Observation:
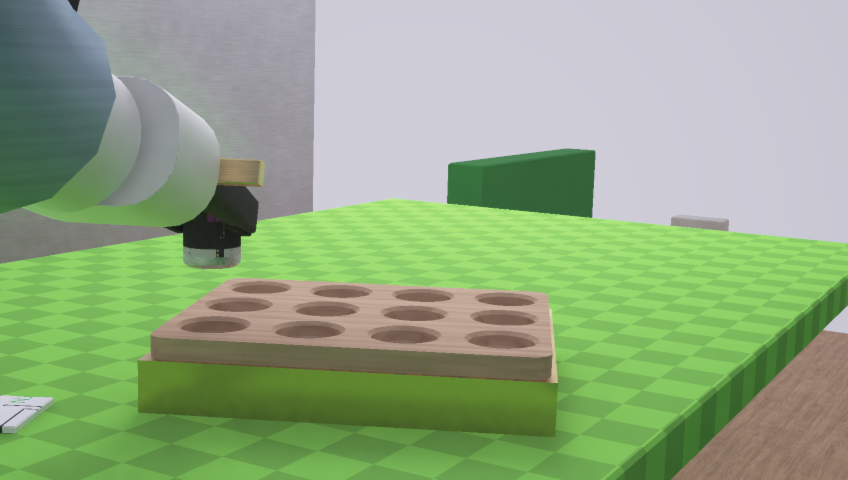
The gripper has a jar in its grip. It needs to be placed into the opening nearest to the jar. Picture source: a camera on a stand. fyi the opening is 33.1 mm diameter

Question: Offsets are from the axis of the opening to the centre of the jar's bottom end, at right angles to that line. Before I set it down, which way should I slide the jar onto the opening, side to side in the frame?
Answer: Right
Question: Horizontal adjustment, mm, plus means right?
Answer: 0.9 mm
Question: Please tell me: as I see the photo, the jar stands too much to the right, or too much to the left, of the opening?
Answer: Too much to the left
